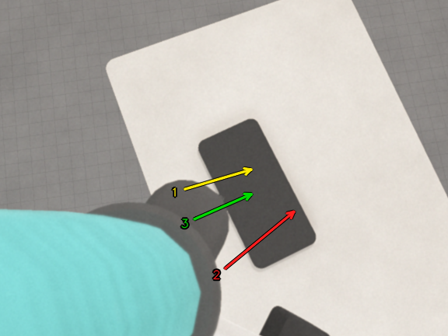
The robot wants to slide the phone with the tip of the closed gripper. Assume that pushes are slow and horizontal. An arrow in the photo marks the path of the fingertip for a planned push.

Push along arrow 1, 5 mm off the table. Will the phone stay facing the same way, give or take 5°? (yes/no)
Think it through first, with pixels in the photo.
The push goes from (184, 189) to (250, 169).
In the photo, it goes mostly right.
The center of mass is at (255, 191).
The push's line passes above the center of mass.
Pushing right, above the center of mass, turns it clockwise.
Answer: no
